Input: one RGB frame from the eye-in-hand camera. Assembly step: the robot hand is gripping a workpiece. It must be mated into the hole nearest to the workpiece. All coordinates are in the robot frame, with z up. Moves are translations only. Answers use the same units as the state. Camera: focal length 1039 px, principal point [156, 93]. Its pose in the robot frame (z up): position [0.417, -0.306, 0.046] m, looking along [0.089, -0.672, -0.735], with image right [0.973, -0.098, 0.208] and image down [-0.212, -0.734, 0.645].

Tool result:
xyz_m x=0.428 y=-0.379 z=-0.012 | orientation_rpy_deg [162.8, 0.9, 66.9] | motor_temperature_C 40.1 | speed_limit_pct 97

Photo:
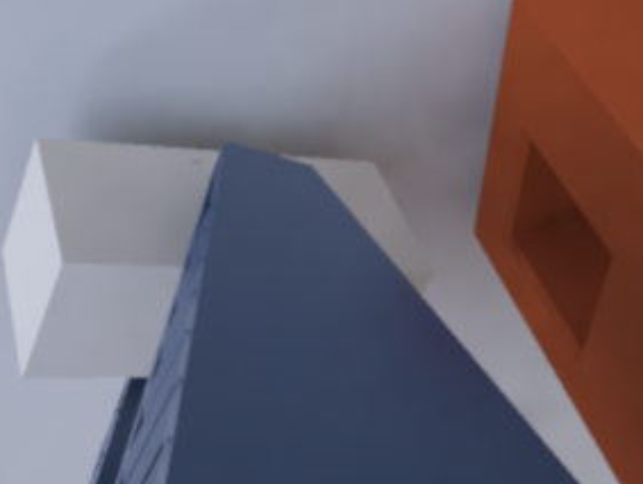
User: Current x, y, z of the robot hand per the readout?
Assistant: x=0.428 y=-0.379 z=-0.012
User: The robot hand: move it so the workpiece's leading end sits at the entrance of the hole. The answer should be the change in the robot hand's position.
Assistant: x=0.017 y=0.000 z=0.002
